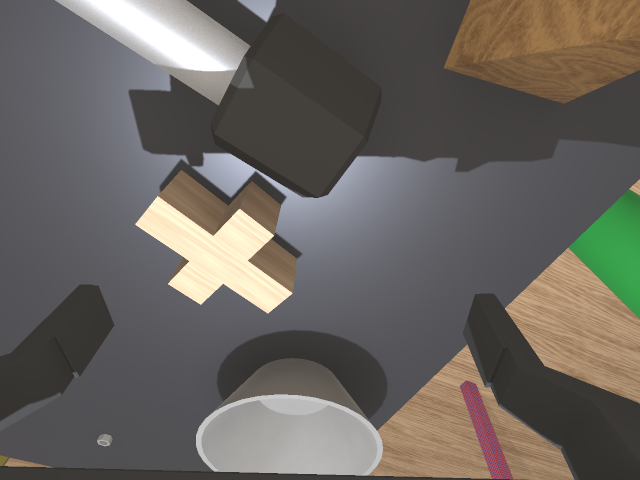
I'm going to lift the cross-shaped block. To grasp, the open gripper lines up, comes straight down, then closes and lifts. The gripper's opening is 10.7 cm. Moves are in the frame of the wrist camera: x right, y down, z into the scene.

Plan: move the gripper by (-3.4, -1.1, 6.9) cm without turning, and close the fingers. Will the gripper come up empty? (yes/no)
no
